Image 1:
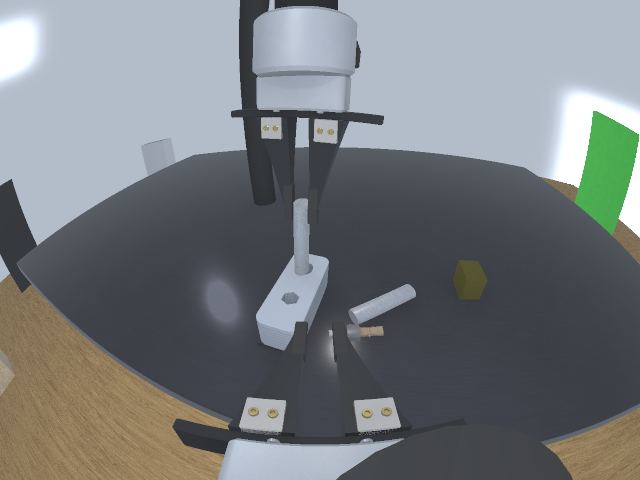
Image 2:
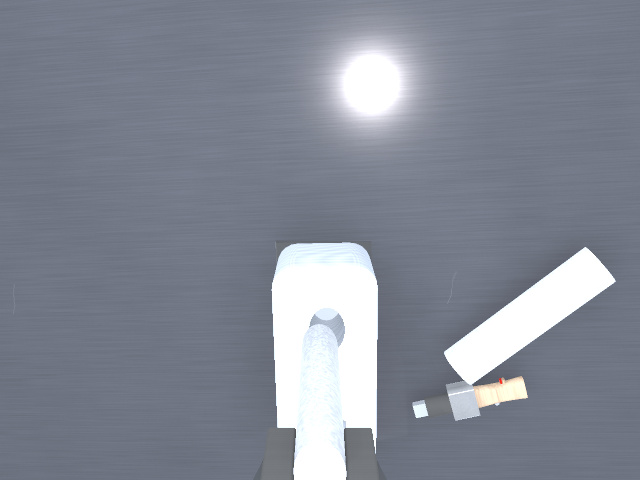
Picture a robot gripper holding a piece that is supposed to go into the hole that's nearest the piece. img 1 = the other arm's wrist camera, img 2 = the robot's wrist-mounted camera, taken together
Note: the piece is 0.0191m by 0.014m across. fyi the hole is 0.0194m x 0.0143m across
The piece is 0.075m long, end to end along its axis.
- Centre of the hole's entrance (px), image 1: (306, 268)
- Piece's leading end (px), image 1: (301, 269)
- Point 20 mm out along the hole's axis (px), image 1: (306, 253)
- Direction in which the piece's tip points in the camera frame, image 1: [-0.04, 0.84, 0.54]
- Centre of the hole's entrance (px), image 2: (326, 330)
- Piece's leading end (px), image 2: (319, 346)
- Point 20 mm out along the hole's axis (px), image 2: (327, 353)
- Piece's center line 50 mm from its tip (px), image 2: (319, 419)
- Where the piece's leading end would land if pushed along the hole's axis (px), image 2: (319, 343)
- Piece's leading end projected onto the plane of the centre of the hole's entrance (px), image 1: (301, 271)
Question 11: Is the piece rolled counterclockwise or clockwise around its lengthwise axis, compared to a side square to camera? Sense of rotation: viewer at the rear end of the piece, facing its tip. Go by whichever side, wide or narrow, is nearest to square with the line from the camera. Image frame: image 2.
Counterclockwise
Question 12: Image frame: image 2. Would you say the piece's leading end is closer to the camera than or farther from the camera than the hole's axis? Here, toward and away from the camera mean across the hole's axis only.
Farther
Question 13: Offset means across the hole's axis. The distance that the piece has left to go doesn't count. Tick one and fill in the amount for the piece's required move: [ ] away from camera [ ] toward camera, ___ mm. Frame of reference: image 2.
Toward camera, 5.8 mm
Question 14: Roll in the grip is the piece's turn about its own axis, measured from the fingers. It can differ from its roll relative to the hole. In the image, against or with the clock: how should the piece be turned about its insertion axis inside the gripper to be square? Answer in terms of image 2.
with the clock
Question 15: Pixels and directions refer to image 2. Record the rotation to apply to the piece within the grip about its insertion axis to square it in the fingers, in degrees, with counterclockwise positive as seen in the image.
-4°
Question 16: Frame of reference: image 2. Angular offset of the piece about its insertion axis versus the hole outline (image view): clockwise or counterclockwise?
counterclockwise
